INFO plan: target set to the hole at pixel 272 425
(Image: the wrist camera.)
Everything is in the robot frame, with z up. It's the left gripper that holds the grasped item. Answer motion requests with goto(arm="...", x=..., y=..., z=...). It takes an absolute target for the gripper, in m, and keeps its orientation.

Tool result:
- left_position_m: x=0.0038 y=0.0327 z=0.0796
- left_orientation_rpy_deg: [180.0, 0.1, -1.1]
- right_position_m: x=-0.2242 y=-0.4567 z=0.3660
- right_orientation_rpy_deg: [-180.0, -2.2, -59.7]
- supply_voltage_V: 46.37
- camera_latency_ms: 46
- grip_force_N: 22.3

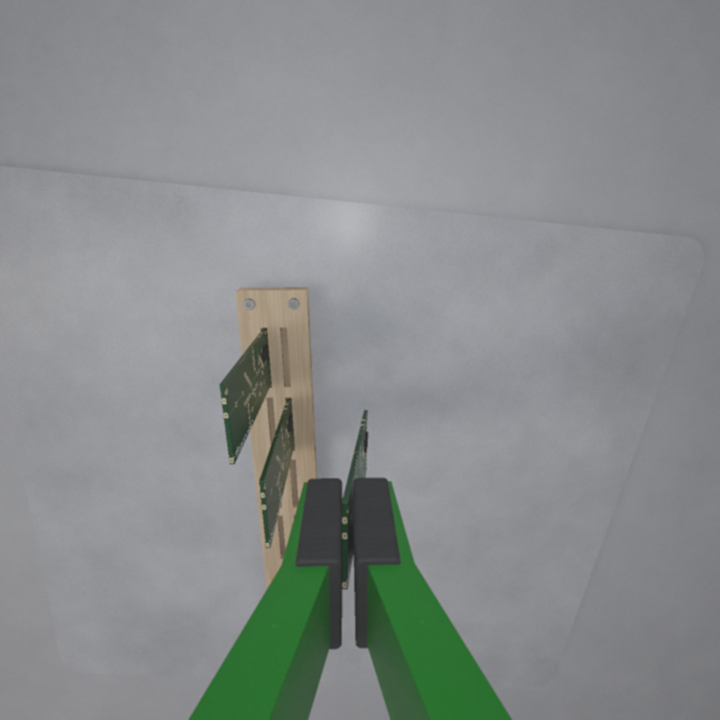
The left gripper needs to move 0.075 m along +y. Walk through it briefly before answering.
Now at x=0.0038 y=0.0327 z=0.0796
Move by x=0.0000 y=0.0750 z=0.0000
x: 0.0038 + 0.0000 = 0.0038
y: 0.0327 + 0.0750 = 0.1077
z: 0.0796 + 0.0000 = 0.0796
So: goto(arm="left", x=0.0038, y=0.1077, z=0.0796)
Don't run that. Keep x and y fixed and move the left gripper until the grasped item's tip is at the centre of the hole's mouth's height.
goto(arm="left", x=0.0038, y=0.0327, z=0.0615)
